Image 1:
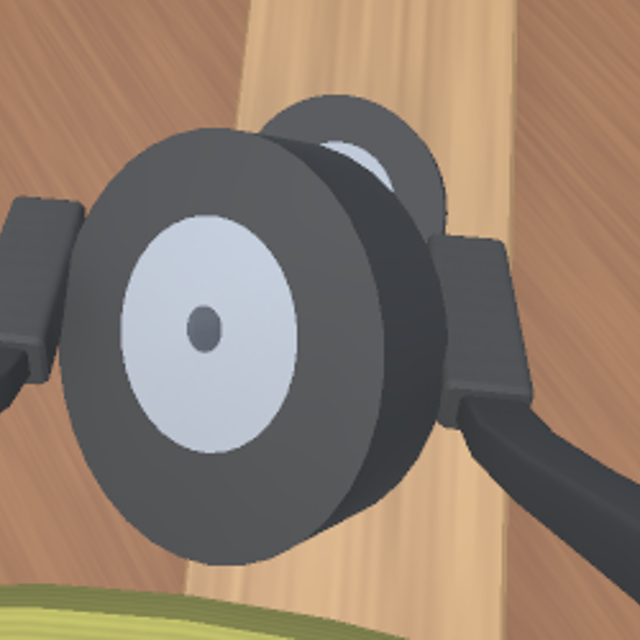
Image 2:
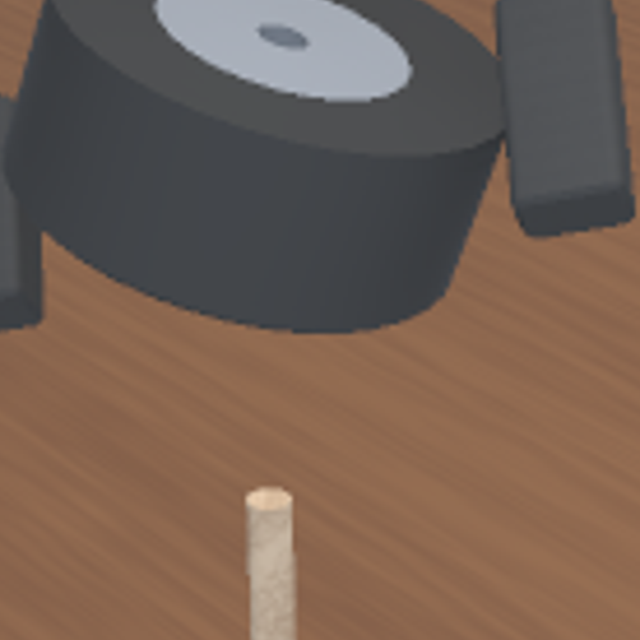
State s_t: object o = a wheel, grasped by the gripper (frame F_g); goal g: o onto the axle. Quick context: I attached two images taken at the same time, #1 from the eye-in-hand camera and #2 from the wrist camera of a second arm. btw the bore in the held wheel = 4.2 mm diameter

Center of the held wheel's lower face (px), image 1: (286, 318)
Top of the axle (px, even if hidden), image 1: (286, 199)
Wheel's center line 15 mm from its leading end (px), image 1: (211, 327)
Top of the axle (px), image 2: (269, 499)
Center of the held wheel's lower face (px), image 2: (224, 215)
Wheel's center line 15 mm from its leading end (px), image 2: (278, 52)
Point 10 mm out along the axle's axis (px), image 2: (266, 390)
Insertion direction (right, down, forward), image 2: [0.11, 0.85, 0.52]
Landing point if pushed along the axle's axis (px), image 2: (232, 427)
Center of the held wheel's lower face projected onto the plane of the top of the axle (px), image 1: (315, 301)

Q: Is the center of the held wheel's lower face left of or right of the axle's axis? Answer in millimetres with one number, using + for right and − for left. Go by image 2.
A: -2.9

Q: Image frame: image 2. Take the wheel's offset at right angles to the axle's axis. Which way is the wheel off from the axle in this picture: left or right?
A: left

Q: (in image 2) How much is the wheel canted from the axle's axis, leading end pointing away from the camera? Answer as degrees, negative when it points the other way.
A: 2.7

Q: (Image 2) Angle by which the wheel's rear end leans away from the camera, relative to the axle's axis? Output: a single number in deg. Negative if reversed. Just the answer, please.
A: -2.7

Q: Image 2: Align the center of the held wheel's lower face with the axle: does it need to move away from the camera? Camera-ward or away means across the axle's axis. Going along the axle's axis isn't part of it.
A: No

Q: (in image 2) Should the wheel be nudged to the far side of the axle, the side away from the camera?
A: No

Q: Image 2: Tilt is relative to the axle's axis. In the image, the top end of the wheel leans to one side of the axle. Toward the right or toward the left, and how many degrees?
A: Toward the right, 18.3°

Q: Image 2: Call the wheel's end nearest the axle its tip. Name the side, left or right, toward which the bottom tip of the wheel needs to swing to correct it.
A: right

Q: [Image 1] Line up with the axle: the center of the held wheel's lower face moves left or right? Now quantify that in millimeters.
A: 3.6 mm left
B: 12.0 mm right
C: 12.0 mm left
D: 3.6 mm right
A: A

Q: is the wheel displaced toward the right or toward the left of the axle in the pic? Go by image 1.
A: toward the right
